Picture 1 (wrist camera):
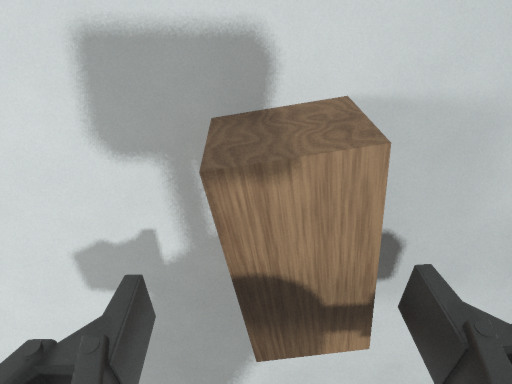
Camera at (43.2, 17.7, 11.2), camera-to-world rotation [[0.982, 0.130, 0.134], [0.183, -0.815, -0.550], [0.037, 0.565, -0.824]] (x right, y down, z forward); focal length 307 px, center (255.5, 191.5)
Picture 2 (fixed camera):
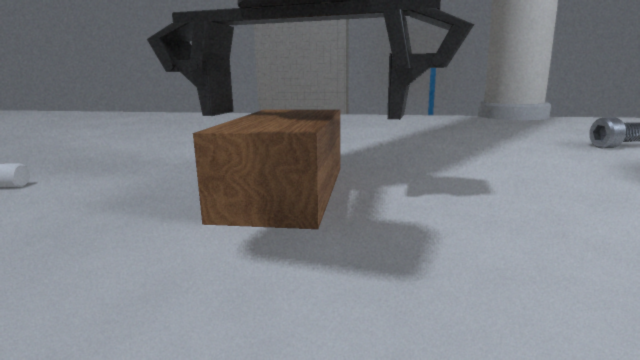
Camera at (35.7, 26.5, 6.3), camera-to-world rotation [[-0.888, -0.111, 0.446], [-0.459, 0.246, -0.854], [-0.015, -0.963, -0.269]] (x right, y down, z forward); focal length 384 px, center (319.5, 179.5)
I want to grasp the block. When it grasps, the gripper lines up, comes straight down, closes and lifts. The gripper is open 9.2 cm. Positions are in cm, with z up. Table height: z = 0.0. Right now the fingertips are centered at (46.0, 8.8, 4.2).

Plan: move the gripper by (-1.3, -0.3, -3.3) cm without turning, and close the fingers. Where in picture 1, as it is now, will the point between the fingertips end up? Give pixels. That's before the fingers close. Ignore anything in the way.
(242, 232)

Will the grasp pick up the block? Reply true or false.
false

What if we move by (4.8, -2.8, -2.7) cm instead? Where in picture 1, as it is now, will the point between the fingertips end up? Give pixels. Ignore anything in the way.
(354, 290)

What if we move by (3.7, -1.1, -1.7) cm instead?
(351, 283)

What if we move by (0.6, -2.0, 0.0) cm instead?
(283, 325)

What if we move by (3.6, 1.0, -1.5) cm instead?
(370, 252)

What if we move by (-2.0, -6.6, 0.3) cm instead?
(204, 383)

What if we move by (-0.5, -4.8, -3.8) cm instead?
(243, 290)
